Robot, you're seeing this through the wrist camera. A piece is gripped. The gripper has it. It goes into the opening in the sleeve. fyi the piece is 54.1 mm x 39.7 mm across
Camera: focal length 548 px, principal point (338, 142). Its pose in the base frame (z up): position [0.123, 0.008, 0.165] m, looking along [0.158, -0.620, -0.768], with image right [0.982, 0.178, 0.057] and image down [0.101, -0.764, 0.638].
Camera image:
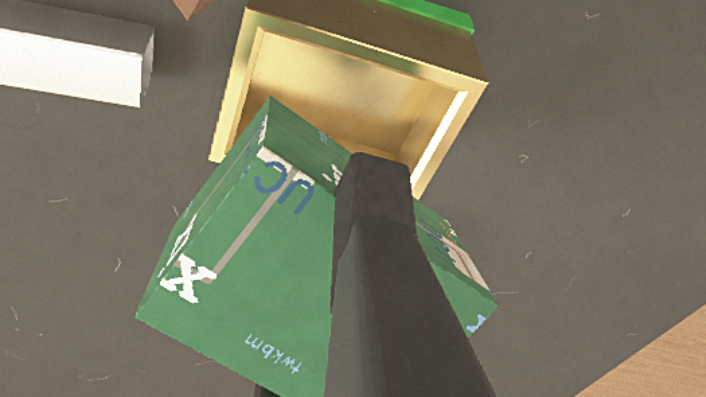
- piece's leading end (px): (313, 222)
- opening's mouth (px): (339, 124)
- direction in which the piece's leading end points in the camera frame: [-0.09, -0.31, 0.95]
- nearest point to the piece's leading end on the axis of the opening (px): (336, 210)
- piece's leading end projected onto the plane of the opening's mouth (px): (320, 135)
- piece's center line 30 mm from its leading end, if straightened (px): (304, 330)
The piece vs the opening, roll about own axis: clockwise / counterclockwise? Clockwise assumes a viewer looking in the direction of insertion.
clockwise
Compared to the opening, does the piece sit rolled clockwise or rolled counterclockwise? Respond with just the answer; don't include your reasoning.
clockwise
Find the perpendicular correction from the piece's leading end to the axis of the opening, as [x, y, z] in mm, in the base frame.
[4.8, 5.1, 0.3]
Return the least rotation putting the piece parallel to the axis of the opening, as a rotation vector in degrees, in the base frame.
[21, -3, 2]
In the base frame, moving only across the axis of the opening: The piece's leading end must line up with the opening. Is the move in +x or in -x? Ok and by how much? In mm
+x, 4.8 mm
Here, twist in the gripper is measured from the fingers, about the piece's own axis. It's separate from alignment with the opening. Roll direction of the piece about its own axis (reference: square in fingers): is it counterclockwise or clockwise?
clockwise
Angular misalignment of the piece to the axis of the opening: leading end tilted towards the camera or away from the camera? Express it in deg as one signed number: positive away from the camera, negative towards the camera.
20.2
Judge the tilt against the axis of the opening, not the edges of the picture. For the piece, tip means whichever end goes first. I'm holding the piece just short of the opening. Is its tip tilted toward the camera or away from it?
Away from the camera.
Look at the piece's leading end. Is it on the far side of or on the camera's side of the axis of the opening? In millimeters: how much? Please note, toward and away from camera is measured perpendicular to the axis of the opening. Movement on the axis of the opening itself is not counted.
far side, 4.5 mm
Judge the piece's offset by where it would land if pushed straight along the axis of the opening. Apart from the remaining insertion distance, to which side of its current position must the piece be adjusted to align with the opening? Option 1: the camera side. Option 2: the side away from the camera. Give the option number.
1
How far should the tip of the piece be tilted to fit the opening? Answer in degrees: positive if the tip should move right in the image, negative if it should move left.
+5.1°
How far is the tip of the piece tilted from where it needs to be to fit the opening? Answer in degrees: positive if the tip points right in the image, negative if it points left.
-5.1°
